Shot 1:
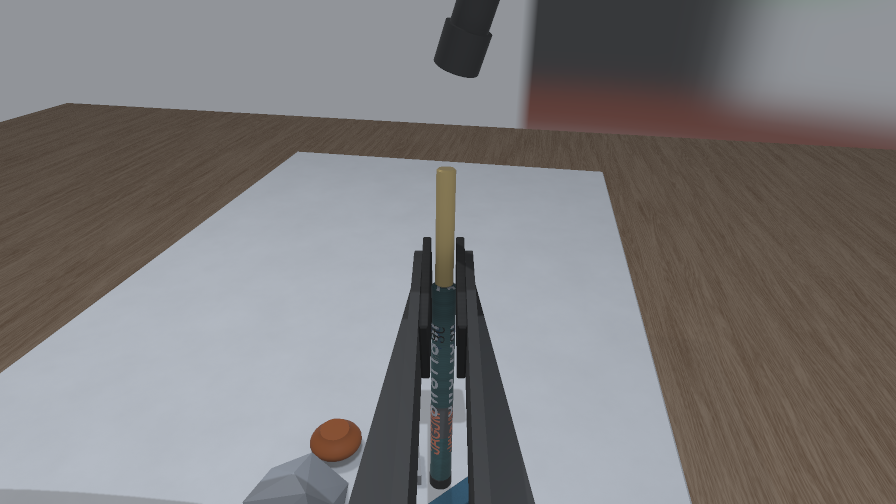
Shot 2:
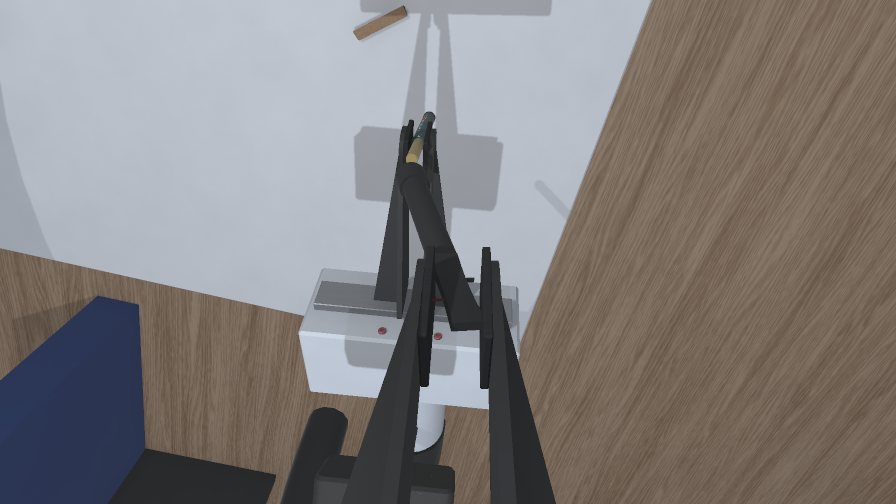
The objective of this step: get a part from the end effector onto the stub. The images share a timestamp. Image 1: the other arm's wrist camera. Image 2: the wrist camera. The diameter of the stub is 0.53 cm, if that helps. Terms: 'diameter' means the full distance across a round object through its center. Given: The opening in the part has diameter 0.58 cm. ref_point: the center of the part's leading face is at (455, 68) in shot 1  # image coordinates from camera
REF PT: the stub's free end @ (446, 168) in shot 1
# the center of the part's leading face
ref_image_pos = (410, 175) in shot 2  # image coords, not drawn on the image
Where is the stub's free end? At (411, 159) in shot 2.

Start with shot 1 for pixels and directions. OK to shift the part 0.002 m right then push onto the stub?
No. That move goes the wrong way. Tilt the part's tail end 17° left and 12° farther from the camera, pivoting on its leading end. Move the part 0.002 m left. Then push it straight on.
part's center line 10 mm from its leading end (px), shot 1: (469, 27)
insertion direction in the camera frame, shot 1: [-0.02, 0.92, 0.40]
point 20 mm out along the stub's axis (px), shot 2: (406, 171)
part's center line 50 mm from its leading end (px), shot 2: (438, 248)
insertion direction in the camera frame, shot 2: [0.04, -0.40, 0.92]
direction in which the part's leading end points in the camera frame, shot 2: [-0.24, -0.58, 0.78]
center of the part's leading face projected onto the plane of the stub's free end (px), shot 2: (416, 159)
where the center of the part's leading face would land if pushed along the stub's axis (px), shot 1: (453, 168)
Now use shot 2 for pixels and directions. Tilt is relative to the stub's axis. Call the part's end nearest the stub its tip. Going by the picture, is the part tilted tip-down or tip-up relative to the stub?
tip-up
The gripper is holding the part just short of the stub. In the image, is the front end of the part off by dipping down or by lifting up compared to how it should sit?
up
